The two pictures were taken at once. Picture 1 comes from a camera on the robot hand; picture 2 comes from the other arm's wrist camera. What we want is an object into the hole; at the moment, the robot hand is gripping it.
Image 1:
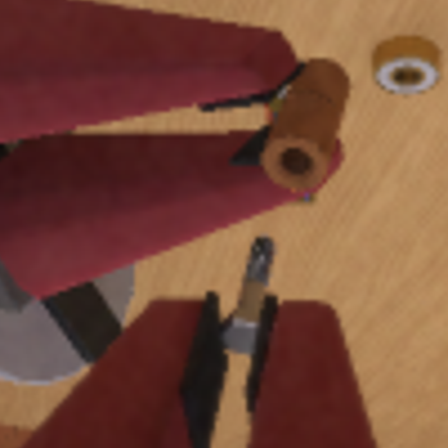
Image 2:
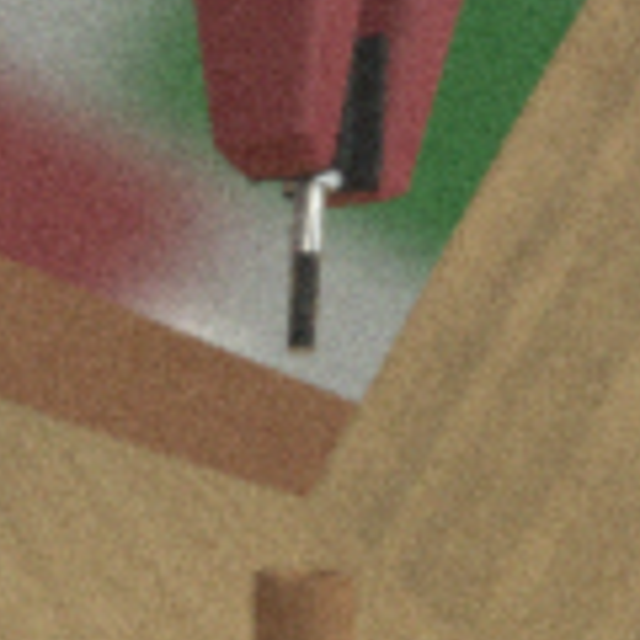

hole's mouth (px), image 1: (294, 163)
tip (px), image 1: (264, 244)
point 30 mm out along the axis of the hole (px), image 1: (247, 305)
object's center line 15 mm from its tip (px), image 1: (246, 322)
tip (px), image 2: (301, 352)
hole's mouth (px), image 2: (304, 573)
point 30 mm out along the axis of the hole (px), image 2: (317, 243)
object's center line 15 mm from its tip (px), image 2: (309, 193)
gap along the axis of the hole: 20 mm
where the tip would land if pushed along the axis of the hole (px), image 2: (293, 571)
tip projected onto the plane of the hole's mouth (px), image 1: (294, 156)
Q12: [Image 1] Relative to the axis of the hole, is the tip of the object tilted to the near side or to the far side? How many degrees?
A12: far side, 4°
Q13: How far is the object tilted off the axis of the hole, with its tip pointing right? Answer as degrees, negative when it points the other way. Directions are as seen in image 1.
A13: -3
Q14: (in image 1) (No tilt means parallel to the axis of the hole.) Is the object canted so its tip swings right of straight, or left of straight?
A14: Left
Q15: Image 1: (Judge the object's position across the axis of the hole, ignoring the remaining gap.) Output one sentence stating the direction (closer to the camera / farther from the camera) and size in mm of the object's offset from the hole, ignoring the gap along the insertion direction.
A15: The object is 1 mm closer to the camera.
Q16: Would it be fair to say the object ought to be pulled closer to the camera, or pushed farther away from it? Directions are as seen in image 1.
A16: pushed
